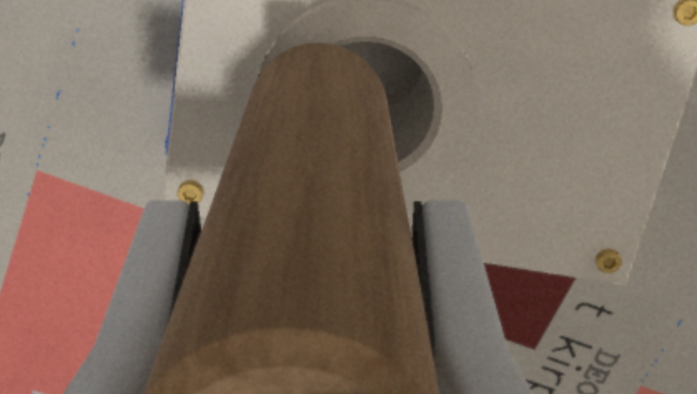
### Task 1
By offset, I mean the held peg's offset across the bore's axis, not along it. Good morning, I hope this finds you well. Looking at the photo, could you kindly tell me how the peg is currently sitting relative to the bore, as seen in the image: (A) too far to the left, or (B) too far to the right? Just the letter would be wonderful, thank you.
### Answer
A

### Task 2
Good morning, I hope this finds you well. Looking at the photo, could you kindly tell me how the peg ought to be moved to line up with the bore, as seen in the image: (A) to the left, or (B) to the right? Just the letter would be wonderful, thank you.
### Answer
B

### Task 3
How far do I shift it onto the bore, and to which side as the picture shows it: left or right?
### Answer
8.6 mm to the right

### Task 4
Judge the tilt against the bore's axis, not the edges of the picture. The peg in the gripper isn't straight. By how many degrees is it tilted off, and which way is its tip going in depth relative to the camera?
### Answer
5°, tip away from the camera

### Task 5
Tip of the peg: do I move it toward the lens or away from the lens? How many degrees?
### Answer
Toward the lens, 5°

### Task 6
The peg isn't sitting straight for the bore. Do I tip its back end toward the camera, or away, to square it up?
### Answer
Away
